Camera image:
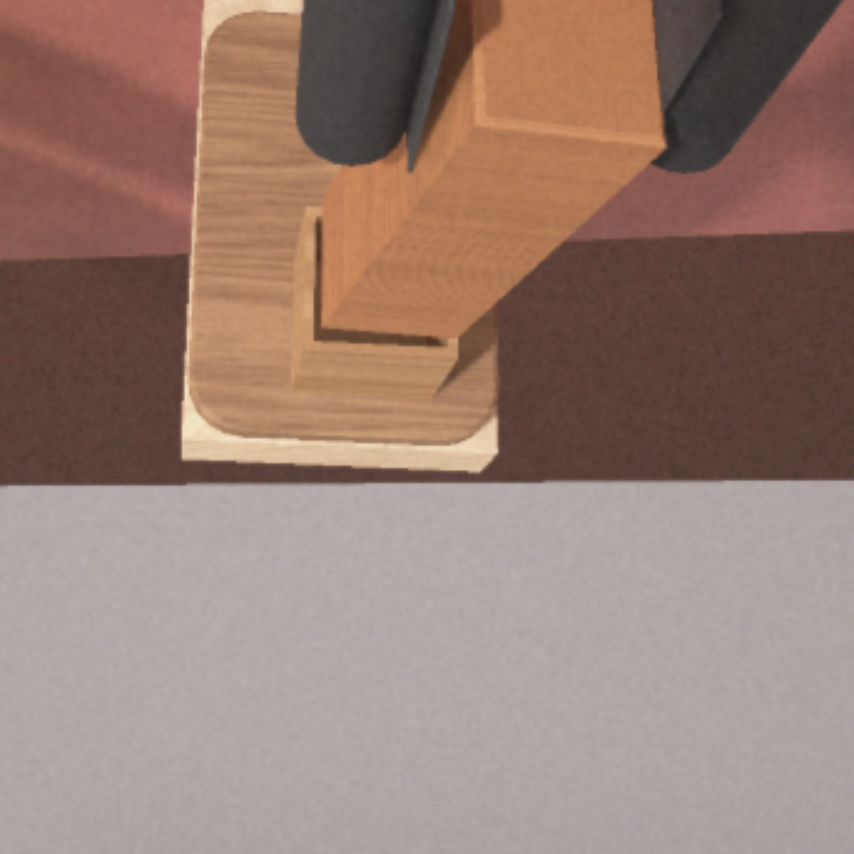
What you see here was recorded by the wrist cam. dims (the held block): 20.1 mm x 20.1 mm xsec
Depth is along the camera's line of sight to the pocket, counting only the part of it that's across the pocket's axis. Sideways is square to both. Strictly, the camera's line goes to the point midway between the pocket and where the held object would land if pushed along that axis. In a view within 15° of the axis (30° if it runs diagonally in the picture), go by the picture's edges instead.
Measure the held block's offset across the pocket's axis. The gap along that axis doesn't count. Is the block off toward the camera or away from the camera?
toward the camera
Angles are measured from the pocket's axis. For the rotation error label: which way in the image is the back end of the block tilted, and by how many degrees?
Right, 7.4°
